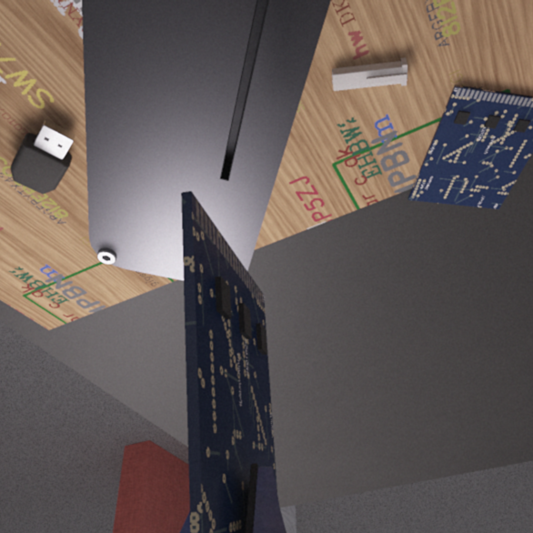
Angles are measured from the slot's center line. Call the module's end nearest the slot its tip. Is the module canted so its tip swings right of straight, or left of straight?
Left
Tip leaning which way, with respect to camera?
Toward the camera.
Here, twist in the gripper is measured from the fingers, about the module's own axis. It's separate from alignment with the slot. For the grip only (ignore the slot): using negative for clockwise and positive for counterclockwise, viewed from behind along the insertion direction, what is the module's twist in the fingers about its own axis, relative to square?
7°
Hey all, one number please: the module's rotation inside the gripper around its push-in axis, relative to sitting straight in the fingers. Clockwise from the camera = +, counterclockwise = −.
-7°
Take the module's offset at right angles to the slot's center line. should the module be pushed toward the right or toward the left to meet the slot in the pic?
toward the left
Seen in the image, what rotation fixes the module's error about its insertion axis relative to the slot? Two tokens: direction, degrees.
clockwise 25
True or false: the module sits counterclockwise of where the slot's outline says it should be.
True.
